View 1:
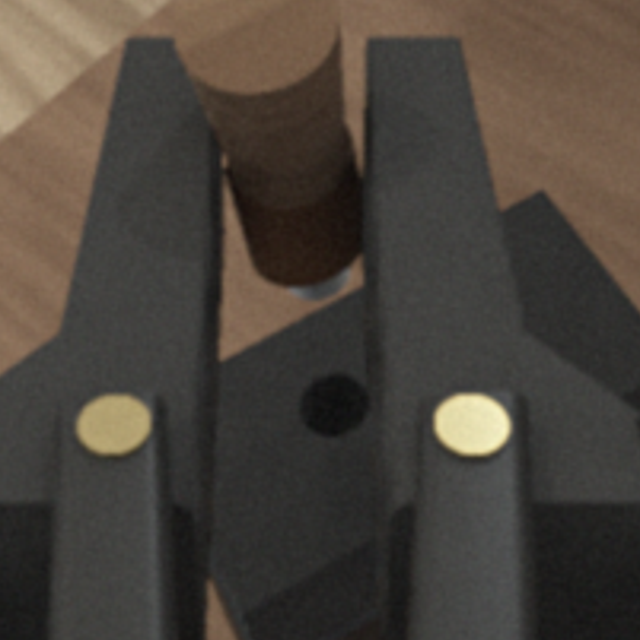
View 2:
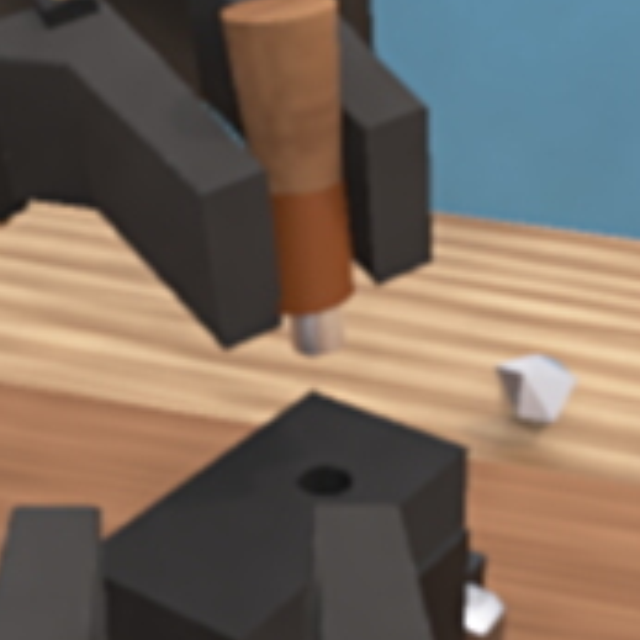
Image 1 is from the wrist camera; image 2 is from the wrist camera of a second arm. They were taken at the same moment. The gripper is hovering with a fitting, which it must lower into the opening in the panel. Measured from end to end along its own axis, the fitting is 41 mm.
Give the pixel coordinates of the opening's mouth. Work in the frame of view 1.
x=334, y=404
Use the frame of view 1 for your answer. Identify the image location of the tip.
x=317, y=270
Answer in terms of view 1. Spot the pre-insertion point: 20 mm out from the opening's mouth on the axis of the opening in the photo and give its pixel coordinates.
x=300, y=290
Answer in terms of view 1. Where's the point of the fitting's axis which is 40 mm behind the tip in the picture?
x=257, y=26
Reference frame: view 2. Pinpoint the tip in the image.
x=318, y=345
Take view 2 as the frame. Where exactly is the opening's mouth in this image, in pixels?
x=324, y=480
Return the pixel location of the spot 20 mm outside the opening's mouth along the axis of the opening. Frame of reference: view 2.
x=324, y=340
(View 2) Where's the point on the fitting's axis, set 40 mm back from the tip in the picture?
x=279, y=12
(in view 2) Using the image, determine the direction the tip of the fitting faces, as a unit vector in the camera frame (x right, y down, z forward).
[0.13, 0.92, 0.37]
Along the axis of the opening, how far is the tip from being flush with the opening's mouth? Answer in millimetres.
20.5 mm
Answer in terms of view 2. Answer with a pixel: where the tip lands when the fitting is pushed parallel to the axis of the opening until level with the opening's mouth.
x=319, y=490
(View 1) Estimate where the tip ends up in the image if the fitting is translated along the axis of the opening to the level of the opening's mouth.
x=350, y=388
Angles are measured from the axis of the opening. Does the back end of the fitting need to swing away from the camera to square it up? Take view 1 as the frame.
Yes
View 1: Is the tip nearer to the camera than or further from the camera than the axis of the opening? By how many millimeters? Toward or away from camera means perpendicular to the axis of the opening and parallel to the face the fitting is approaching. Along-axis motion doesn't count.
Further, 1.2 mm
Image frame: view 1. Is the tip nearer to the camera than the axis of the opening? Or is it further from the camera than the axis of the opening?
Further
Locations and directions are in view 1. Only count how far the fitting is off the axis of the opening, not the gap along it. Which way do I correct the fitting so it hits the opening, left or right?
left
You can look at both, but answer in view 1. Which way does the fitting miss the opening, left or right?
right
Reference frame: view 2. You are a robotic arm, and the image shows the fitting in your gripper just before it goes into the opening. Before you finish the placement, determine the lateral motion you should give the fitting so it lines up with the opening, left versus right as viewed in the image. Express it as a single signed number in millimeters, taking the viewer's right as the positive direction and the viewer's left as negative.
+0.7 mm
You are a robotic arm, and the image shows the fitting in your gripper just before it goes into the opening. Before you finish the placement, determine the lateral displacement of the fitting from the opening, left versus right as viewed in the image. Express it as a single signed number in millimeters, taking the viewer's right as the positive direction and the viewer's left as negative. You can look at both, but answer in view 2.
-0.7 mm
